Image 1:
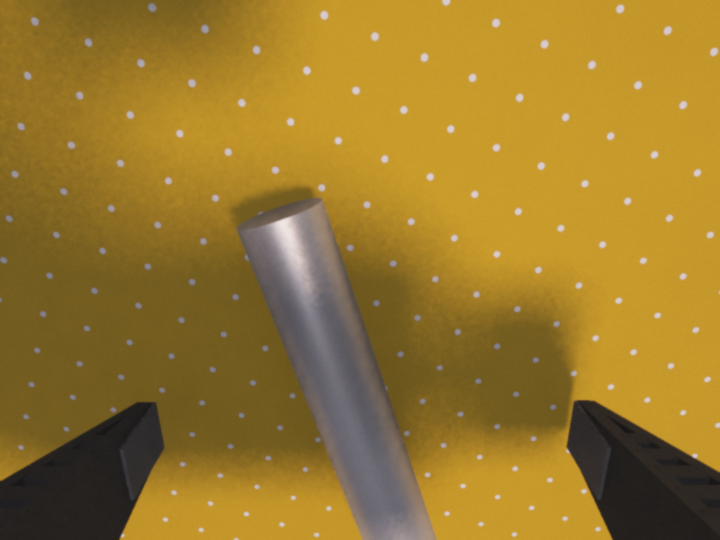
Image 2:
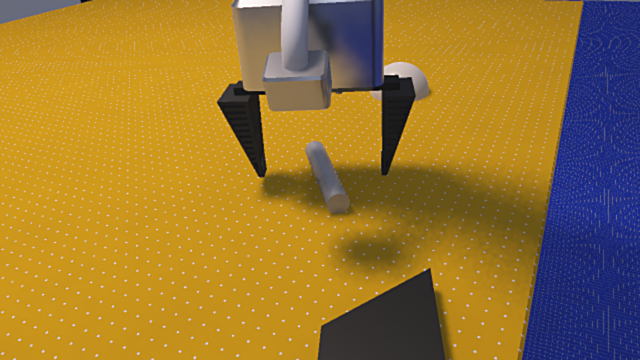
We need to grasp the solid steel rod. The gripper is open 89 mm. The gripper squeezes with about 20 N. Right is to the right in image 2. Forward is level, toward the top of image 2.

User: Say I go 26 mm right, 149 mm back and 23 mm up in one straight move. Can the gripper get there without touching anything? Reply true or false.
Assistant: true
